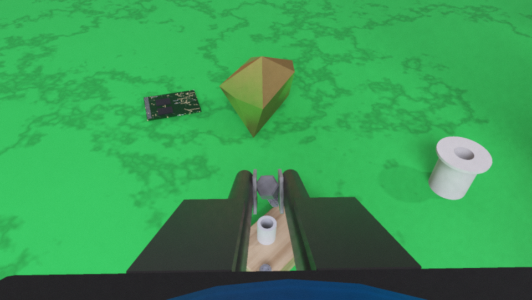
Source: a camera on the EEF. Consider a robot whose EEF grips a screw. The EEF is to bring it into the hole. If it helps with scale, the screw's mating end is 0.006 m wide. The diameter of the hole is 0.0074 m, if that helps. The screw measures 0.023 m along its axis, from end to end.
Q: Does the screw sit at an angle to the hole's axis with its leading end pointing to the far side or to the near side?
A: far side
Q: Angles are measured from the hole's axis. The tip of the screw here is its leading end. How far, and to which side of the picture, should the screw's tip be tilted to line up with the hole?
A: 11.6° to the left
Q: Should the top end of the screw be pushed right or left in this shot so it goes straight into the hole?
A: Right.
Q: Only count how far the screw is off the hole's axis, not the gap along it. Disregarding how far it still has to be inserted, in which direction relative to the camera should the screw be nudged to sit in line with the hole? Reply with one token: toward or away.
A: away
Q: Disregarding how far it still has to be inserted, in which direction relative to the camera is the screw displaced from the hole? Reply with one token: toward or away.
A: toward
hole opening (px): (266, 223)
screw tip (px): (275, 201)
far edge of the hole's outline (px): (267, 218)
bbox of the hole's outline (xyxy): [260, 218, 273, 228]
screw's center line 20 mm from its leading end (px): (267, 187)
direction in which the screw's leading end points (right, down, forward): [0.20, 0.43, 0.88]
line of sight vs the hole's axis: 36.9°
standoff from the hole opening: 35 mm
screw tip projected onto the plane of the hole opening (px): (272, 243)
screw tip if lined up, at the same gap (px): (269, 181)
